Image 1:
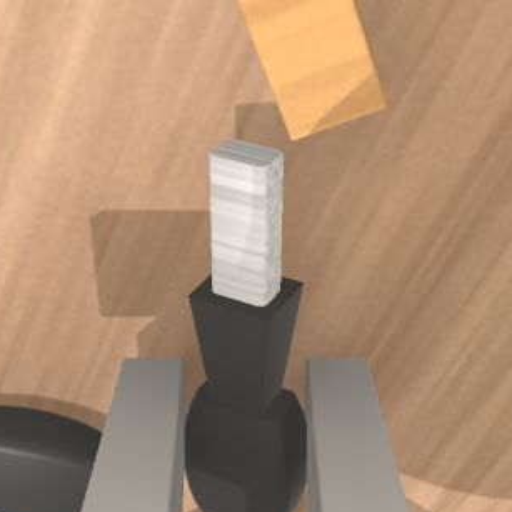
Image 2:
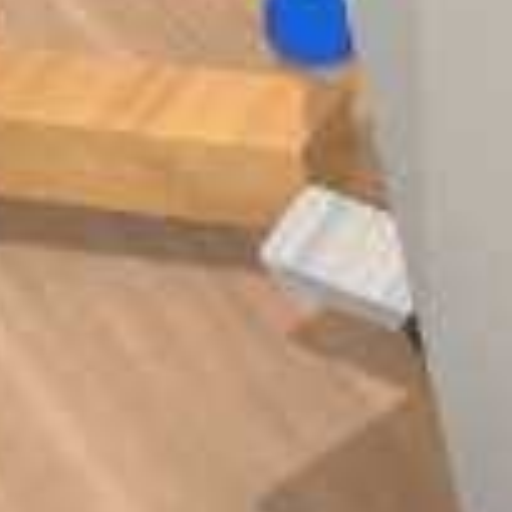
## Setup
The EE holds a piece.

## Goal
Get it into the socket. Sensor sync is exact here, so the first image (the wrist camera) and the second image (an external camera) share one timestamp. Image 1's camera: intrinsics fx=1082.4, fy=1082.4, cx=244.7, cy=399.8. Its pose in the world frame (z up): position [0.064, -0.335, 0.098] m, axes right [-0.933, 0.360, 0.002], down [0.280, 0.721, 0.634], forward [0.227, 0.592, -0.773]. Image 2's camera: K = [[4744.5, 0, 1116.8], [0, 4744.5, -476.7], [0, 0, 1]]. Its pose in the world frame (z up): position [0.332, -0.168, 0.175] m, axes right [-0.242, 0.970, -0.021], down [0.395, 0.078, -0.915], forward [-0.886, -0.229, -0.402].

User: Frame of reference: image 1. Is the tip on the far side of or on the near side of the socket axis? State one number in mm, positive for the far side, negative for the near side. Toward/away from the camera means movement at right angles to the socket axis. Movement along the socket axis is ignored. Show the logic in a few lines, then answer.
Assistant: Image 1: tip at x=246, y=152, socket at x=336, y=107
Image 2: tip at x=295, y=234, socket at x=330, y=158
Let g be the gap along the axis, d the offset away from image 1's camera, and s the offset to the right in image 1
s ≈ -9.2 mm
In image 1 it looks 0.8 mm out along the axis: 0.91 g - 0.41 d - 0.02 s = 0.8
In image 2 it looks 5.3 mm across the axis (down is positive): 0.9 d - 0.44 s = 5.3
Solving: g = 1.3 mm, d = 1.4 mm
Answer: +1.4
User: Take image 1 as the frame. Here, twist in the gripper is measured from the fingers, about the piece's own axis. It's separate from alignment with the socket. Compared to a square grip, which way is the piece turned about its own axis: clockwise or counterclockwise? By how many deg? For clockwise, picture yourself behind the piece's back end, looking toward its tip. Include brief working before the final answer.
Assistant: Across its tip, its midline runs from x=217, y=145 to x=276, y=159
Square in the fingers, that would run from x=212, y=152 to x=280, y=152
So it's rolled about 29° counterclockwise
Answer: Counterclockwise, 29°
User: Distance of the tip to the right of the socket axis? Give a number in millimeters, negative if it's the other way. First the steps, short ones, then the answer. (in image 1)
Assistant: Tip at x=246, y=152, socket at x=336, y=107
Gap along the axis ≈ 1.3 mm
Pushed straight in, it lands at x=241, y=140
Its miss has a component of 100.2 px left
Scale that way ≈ 10.89 px/mm
Offset = 100.2 / 10.89 = 9.2 mm
Answer: -9.2
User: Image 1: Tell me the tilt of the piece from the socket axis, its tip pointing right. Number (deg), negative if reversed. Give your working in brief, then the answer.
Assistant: Tip at x=246, y=152
30 mm back along its center line: x=246, y=400
If it were straight, that would be at x=343, y=384
The difference has a component of 96.4 px left
At about 8.96 px/mm, that's 96.4 / 8.96 = 10.8 mm
Its back end leans asin(10.8 / 30) = 21° that way, so its tip points right
Answer: +21
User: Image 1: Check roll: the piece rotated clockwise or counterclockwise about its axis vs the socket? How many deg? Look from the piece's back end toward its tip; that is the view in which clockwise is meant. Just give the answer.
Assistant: Counterclockwise, 29°
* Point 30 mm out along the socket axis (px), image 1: x=422, y=352
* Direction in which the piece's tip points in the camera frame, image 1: [0.00, -0.78, -0.63]
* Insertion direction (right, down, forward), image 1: [-0.36, -0.72, -0.59]
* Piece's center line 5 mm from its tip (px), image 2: x=349, y=255
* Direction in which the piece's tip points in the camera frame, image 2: [-0.82, -0.21, 0.54]
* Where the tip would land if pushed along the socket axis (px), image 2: x=277, y=232
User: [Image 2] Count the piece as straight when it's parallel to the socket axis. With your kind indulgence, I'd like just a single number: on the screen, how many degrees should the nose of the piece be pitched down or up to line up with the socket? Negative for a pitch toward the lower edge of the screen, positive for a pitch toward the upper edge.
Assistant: -11°
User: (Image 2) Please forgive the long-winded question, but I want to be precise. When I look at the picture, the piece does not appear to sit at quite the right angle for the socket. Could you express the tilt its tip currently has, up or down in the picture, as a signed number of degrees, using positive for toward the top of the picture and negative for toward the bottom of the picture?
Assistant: +11°
